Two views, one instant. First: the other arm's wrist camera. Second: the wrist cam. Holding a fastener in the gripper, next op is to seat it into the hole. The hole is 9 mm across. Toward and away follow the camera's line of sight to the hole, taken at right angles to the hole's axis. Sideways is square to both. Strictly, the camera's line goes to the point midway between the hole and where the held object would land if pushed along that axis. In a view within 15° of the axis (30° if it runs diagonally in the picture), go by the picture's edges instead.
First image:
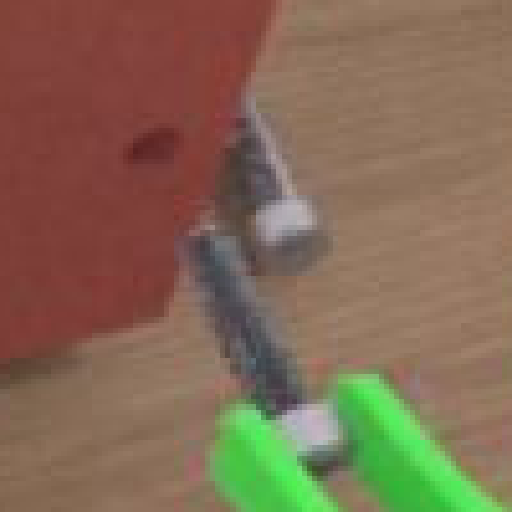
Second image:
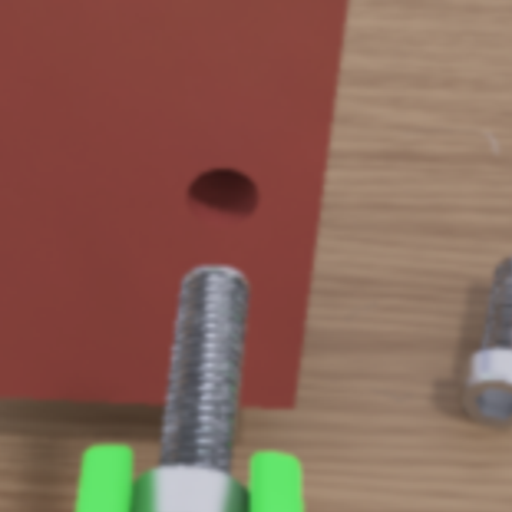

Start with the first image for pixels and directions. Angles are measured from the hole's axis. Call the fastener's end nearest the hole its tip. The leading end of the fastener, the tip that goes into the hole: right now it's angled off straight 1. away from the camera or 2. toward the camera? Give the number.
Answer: 2
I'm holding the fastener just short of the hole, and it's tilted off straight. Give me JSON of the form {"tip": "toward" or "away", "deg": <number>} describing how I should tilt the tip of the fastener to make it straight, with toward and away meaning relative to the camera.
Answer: {"tip": "away", "deg": 7.7}
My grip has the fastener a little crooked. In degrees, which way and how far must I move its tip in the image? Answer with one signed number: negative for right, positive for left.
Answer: 10.2°
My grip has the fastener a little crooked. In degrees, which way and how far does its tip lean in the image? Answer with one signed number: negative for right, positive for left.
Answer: -10.2°
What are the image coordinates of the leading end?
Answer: (203, 238)
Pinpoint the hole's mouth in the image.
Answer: (151, 152)
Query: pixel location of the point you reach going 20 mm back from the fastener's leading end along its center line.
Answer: (268, 378)
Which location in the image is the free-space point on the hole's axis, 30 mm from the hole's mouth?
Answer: (275, 321)
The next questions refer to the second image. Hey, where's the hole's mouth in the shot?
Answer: (222, 197)
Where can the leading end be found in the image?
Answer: (216, 284)
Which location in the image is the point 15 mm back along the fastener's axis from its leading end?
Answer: (203, 396)
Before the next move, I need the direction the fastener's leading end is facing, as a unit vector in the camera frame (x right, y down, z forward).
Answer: [0.12, -0.84, 0.53]
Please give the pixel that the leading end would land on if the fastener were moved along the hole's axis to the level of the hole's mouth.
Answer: (218, 205)
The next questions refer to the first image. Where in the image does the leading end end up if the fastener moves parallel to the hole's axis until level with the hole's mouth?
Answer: (146, 160)
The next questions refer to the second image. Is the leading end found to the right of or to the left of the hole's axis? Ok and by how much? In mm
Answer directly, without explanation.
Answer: left, 0.5 mm
